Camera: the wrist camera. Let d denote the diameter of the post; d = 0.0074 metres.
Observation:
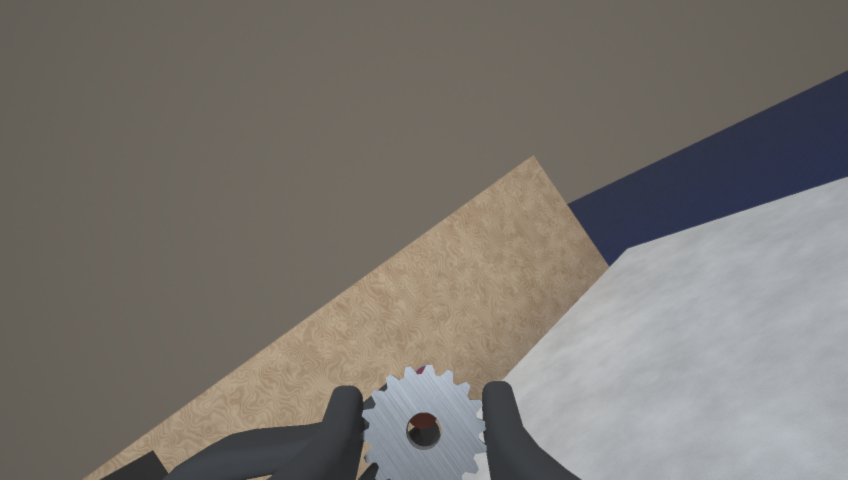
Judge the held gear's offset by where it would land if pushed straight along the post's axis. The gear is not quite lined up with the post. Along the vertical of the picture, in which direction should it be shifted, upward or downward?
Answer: Upward
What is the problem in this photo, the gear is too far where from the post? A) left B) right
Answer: B
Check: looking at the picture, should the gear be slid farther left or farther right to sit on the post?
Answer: Farther left
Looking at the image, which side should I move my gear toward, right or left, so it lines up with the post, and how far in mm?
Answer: Left, 0.6 mm
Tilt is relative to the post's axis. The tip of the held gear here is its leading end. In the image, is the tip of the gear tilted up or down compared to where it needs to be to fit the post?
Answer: down
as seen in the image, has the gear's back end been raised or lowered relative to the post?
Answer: it's been raised.
